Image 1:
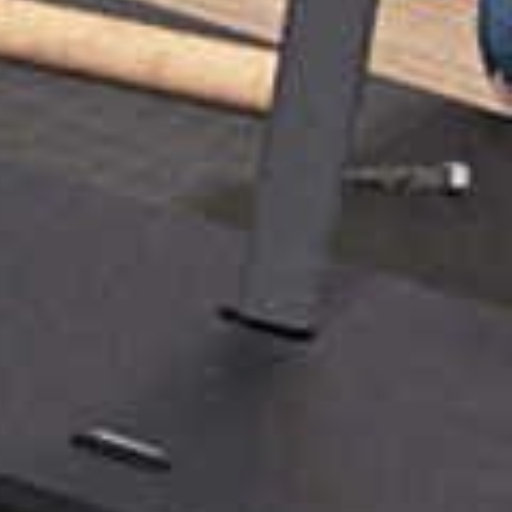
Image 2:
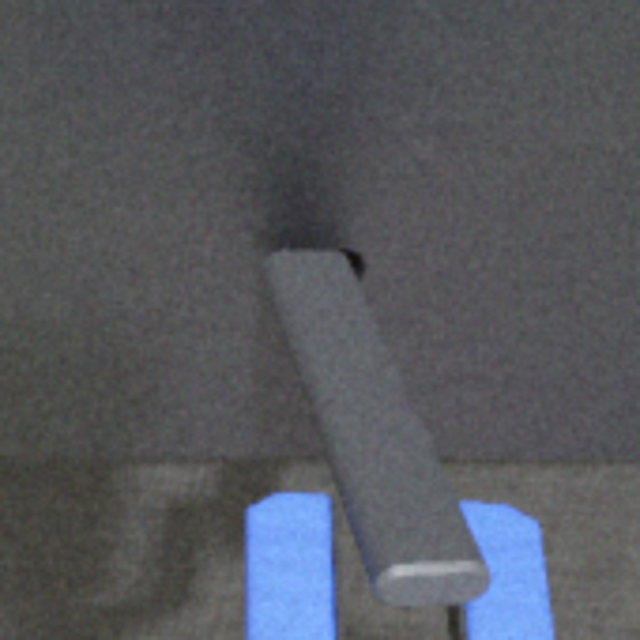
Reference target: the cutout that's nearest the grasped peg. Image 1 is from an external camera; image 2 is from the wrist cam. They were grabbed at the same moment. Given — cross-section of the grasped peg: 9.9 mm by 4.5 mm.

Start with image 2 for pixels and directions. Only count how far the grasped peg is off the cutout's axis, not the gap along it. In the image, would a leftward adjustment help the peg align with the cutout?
No

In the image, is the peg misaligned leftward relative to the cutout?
Yes

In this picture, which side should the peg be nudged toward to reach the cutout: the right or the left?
It should be nudged toward the right.

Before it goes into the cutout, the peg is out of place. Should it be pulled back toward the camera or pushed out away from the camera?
Pushed out

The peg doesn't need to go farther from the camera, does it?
Yes, it does.

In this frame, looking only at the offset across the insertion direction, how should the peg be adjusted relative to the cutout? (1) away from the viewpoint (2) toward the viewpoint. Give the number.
1

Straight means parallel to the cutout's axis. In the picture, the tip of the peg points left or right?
left

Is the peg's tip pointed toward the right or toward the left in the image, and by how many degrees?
Toward the left, 6.1°

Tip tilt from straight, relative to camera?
7.3° away from the camera.
